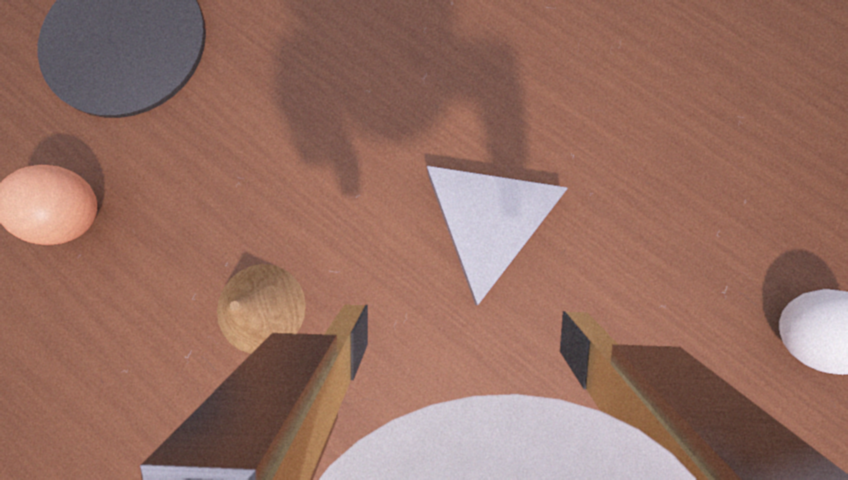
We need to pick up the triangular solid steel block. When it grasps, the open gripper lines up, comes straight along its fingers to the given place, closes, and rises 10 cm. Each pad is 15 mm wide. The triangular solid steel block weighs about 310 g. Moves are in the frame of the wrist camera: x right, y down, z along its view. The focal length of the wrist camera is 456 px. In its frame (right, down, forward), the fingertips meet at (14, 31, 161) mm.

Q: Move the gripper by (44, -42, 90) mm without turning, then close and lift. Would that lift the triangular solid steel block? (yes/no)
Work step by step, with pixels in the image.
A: Open fingertips: (467, 219) and (591, 222)
Their height above the table: 9 mm
Way in: a finger hits the triangular solid steel block at (467, 234).
Answer: no
